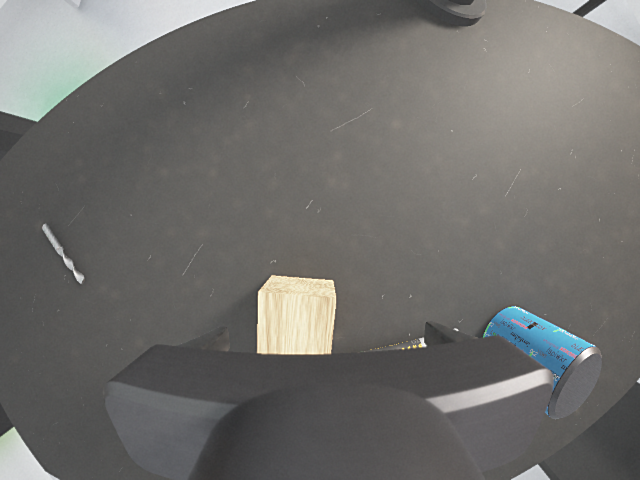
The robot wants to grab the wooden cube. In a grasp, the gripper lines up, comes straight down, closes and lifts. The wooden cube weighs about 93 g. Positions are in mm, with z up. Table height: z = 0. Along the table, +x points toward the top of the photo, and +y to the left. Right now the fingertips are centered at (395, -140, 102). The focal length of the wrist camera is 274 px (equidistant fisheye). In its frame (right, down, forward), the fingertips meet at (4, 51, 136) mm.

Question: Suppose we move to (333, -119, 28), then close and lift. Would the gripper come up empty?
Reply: Yes

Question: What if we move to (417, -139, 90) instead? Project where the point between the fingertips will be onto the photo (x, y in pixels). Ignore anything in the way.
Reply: (324, 292)

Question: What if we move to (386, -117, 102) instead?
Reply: (283, 352)

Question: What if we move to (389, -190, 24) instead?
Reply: (386, 302)

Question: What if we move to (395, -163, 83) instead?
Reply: (365, 324)

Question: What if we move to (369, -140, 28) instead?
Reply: (325, 327)

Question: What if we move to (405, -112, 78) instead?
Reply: (278, 305)

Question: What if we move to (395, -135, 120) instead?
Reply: (316, 355)
